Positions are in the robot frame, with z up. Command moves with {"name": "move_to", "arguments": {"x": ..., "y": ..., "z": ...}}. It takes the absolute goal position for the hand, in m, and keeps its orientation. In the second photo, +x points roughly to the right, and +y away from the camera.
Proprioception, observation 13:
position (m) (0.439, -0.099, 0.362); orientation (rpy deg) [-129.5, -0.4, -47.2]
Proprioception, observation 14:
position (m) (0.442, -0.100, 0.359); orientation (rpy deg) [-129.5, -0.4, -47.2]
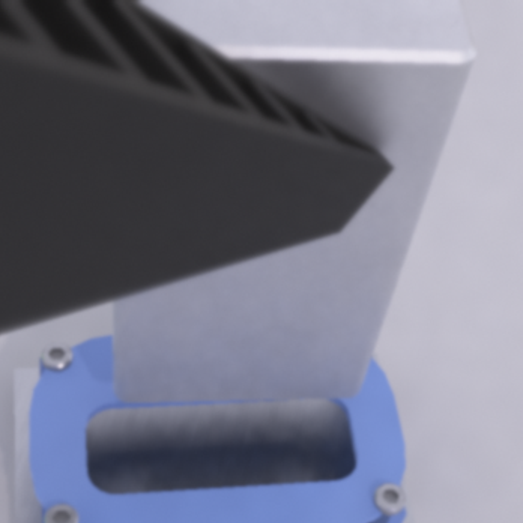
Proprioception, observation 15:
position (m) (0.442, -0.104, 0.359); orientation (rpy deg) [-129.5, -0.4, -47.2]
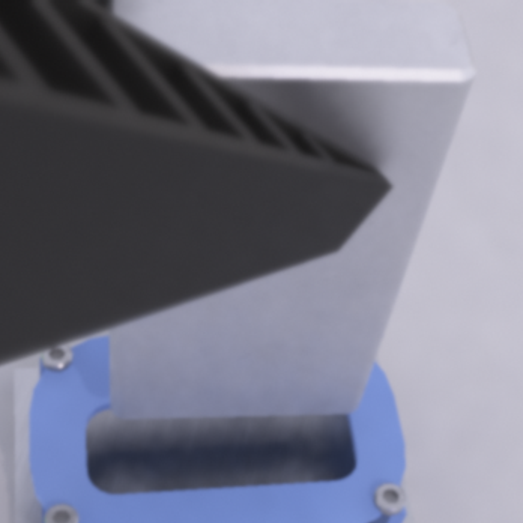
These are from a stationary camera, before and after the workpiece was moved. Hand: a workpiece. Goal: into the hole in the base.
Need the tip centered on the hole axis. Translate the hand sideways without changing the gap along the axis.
{"name": "move_to", "arguments": {"x": 0.442, "y": -0.111, "z": 0.359}}

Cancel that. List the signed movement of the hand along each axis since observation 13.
(0.003, -0.005, -0.003)
